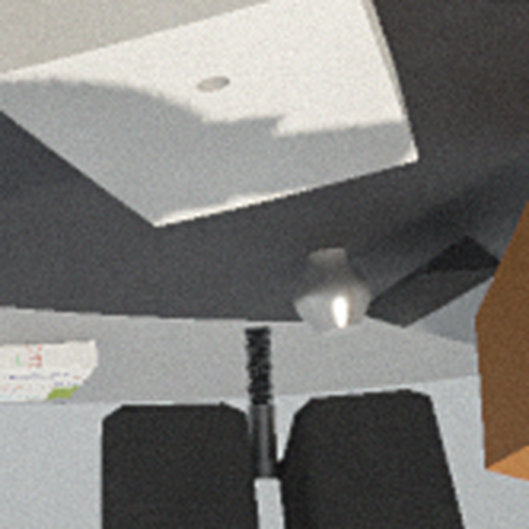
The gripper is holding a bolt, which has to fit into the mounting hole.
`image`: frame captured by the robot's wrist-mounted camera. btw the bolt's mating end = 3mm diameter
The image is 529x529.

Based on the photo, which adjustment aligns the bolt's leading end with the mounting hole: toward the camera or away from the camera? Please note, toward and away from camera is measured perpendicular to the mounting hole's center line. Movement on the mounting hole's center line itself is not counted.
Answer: away
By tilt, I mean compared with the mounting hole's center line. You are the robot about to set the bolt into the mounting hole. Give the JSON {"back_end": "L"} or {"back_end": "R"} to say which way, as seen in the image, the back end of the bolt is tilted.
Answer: {"back_end": "L"}
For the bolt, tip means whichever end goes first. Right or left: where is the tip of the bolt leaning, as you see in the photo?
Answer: right
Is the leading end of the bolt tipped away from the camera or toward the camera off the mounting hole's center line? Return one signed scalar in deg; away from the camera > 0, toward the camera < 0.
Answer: -4
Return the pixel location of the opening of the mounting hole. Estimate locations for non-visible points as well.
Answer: (212, 84)
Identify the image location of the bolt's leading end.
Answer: (257, 327)
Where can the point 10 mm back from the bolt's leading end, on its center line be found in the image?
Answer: (261, 421)
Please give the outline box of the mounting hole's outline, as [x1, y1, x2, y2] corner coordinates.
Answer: [195, 76, 230, 92]
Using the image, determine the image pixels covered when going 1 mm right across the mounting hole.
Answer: 8.6
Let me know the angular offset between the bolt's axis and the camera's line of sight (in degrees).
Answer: 83 degrees
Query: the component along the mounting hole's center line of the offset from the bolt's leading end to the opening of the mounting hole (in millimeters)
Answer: 30 mm
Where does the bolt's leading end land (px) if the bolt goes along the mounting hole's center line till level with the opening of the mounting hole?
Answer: (214, 74)
